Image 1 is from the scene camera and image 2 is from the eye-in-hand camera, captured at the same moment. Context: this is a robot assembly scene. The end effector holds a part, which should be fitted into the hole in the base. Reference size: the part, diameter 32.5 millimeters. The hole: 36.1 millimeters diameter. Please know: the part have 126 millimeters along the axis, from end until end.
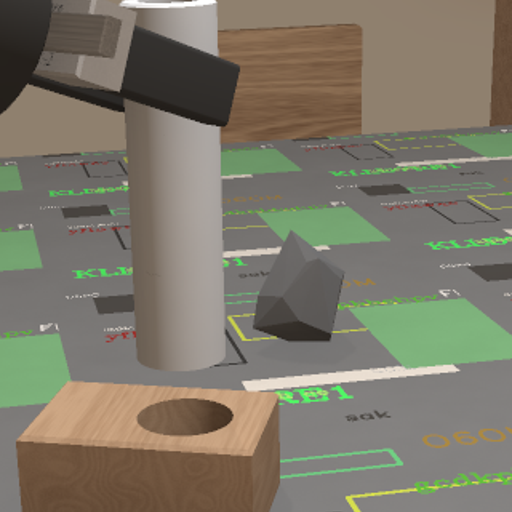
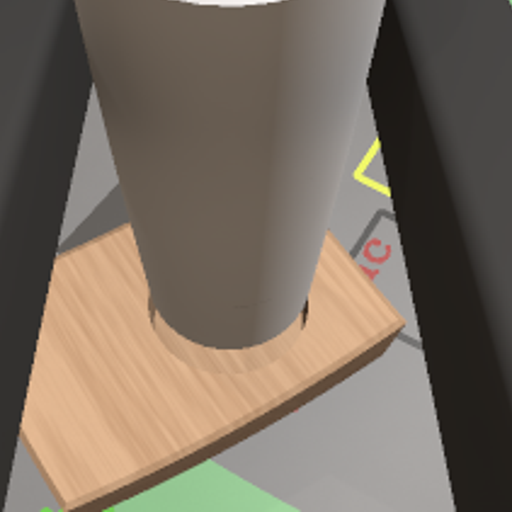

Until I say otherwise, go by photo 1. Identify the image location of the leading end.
(181, 355)
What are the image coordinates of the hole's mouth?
(185, 416)
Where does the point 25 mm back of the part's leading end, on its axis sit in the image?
(178, 290)
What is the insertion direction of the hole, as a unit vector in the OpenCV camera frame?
[0.03, 0.94, 0.34]
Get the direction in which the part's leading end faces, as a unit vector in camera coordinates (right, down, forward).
[0.03, 0.94, 0.34]
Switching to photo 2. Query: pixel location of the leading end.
(229, 277)
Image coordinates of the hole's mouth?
(228, 302)
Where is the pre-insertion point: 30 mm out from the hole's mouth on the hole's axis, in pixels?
(228, 265)
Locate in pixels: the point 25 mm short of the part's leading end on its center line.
(229, 239)
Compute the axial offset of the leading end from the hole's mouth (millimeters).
24.5
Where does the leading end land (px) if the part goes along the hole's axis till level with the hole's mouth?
(229, 306)
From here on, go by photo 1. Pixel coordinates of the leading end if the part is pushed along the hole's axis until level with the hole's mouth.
(183, 417)
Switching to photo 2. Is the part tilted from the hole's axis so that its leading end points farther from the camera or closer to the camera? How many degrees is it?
0 degrees
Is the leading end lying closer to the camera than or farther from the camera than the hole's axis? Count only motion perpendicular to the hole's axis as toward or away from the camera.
closer
